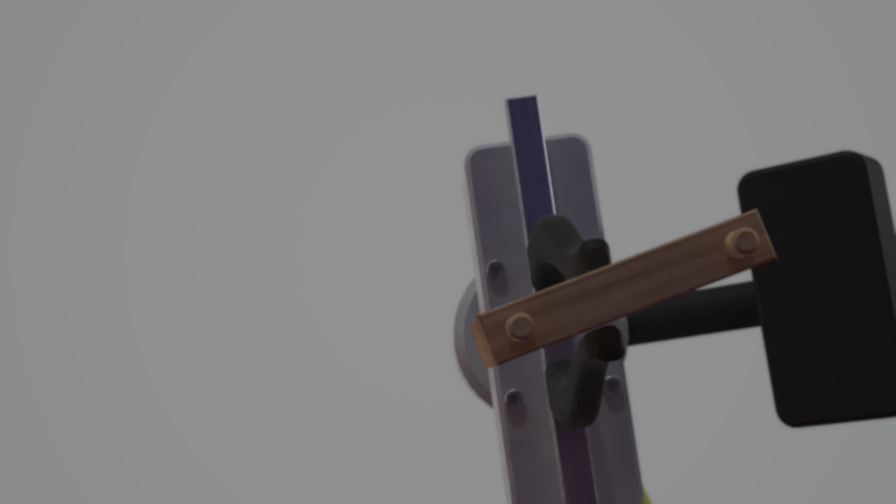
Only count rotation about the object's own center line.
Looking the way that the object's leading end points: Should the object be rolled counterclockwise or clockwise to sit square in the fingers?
Counterclockwise
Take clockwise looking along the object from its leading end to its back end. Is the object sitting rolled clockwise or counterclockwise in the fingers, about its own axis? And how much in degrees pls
Counterclockwise, 13.0°
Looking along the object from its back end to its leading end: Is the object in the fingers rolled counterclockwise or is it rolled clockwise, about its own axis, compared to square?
Clockwise
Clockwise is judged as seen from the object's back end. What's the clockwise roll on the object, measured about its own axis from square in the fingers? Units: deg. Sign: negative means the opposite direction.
13.0
